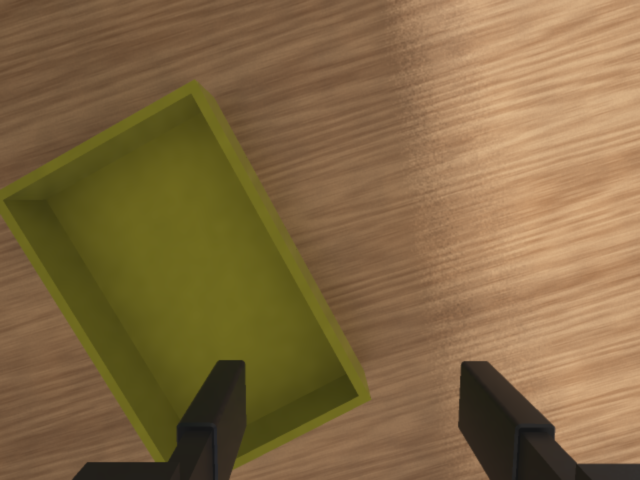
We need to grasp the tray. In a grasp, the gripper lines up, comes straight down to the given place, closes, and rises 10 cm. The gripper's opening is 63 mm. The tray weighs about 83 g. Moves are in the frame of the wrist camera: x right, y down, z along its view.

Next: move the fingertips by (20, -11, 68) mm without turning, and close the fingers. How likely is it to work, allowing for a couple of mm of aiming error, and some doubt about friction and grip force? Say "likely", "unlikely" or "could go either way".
could go either way

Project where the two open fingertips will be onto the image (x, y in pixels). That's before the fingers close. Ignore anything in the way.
(316, 313) and (451, 314)

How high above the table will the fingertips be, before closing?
10 mm
